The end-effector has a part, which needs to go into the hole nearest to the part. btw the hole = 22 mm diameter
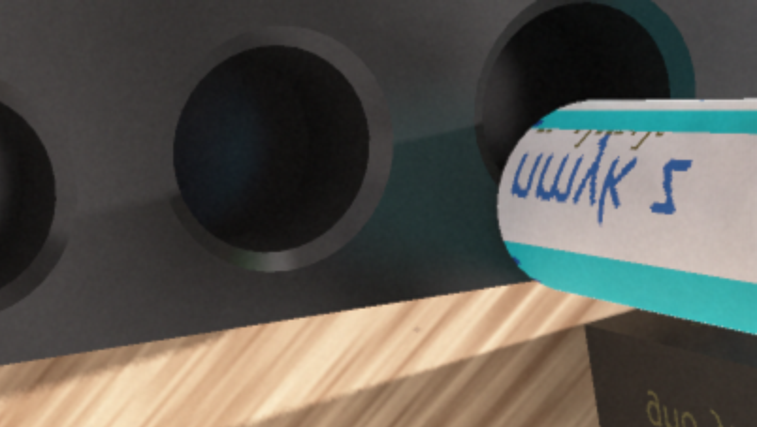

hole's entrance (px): x=585, y=105
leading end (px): x=585, y=197
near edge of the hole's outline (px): x=491, y=100
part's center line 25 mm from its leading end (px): x=724, y=212
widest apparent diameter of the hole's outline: 210 px
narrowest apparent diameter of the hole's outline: 184 px
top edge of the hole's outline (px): x=599, y=1
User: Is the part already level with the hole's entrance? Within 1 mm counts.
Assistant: yes
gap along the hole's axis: 0.1 mm
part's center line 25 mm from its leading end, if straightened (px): x=724, y=212
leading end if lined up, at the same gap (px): x=586, y=105
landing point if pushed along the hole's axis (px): x=585, y=197
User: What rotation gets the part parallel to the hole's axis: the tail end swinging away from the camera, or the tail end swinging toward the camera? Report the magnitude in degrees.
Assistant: 0 degrees
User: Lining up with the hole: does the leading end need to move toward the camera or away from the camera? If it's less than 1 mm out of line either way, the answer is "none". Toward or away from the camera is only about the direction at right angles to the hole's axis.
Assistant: toward
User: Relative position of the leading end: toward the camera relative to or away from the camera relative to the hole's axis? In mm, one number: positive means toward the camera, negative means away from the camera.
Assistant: -1.3
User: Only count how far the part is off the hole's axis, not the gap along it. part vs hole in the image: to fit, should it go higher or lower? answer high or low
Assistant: high
